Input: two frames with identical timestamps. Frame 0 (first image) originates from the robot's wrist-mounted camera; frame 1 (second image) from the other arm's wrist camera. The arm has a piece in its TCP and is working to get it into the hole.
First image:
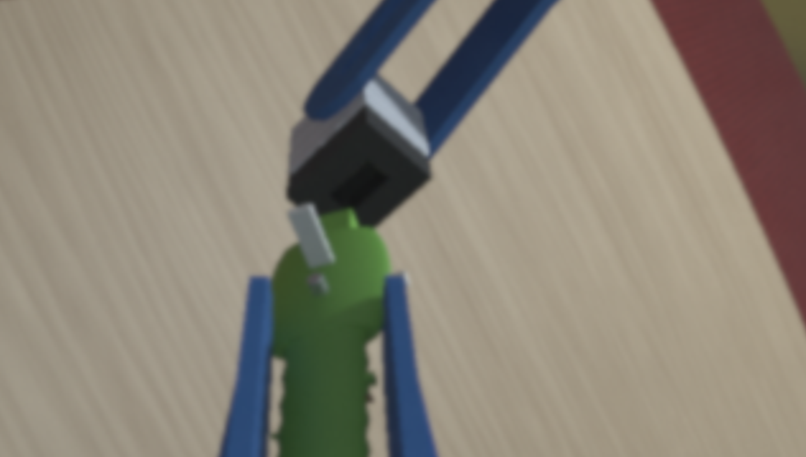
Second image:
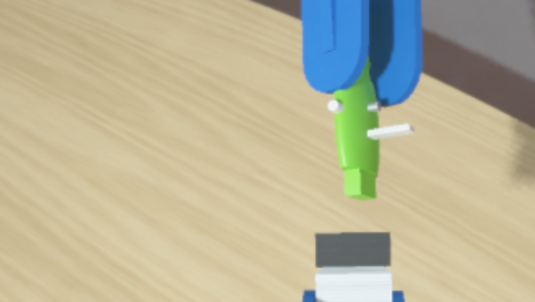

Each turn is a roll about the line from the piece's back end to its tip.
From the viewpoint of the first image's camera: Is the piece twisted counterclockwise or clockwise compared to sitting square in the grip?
counterclockwise
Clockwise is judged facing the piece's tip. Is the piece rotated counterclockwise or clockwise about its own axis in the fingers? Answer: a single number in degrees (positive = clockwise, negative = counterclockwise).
18
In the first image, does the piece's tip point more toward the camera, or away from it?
away
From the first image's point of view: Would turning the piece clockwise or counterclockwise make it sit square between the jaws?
clockwise
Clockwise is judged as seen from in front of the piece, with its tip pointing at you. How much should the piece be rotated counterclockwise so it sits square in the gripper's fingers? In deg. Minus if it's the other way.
18
